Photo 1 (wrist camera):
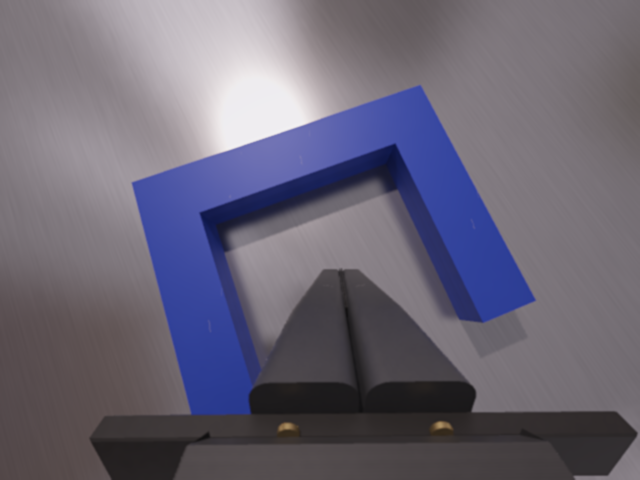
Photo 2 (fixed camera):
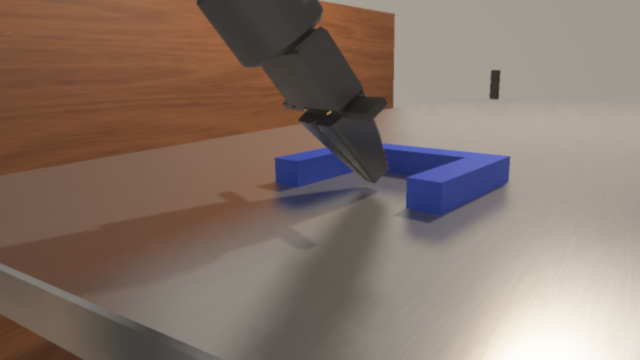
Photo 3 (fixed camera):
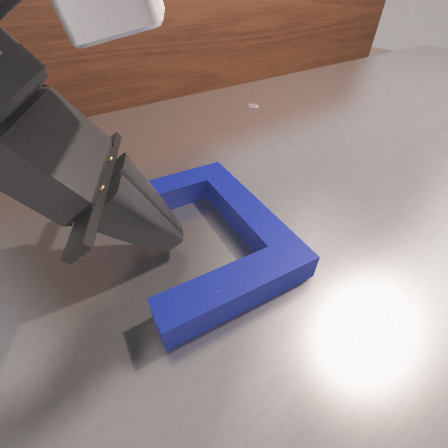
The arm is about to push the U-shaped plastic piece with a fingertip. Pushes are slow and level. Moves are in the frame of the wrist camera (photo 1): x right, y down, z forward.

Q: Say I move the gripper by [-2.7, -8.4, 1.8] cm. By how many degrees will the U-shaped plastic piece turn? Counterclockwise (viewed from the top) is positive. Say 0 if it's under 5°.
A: 0

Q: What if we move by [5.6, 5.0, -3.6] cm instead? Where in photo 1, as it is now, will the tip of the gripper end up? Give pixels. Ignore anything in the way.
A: [510, 444]
